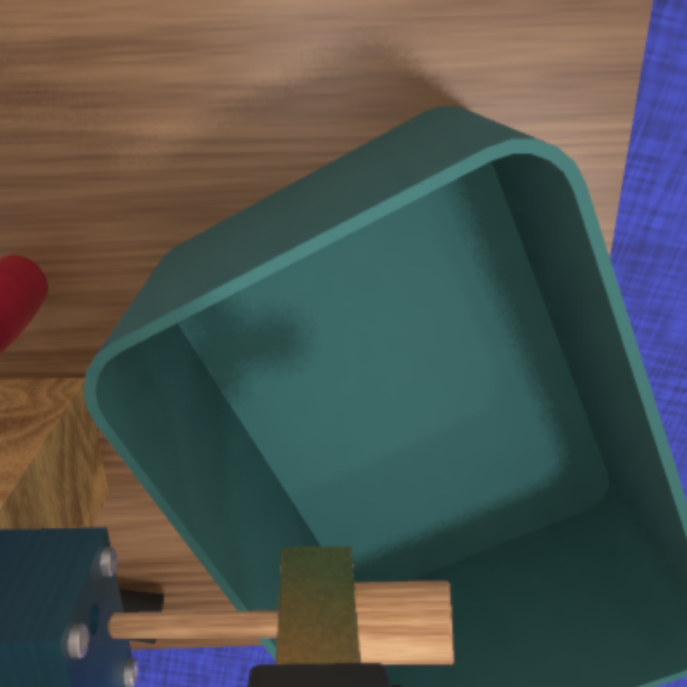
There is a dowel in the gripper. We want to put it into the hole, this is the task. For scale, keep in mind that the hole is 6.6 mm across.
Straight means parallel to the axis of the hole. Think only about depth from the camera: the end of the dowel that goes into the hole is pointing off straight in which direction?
Away from the camera
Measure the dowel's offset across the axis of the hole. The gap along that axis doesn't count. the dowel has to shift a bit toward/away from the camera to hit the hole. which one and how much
toward, 3 mm
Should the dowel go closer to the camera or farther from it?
Closer
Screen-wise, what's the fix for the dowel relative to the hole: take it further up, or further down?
Take it further up on the screen.
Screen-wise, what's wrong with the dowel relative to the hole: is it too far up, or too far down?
It's too far down on the screen.
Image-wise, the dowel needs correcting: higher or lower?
Higher
